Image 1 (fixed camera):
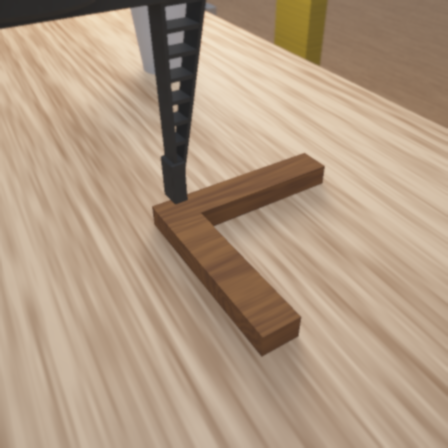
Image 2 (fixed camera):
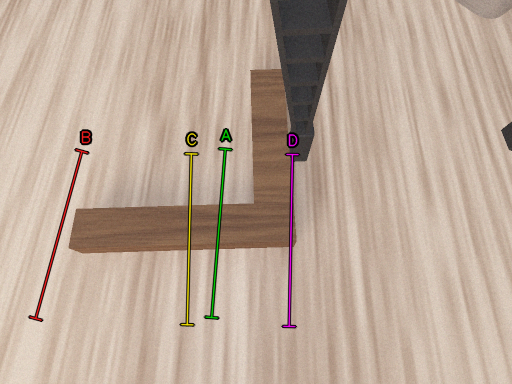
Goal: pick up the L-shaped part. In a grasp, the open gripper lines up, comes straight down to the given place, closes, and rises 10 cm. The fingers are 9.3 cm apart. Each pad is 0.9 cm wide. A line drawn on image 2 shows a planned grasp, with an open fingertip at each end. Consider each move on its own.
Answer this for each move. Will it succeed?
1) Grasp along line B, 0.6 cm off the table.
No.
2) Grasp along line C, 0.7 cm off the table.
Yes.
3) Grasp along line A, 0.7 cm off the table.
Yes.
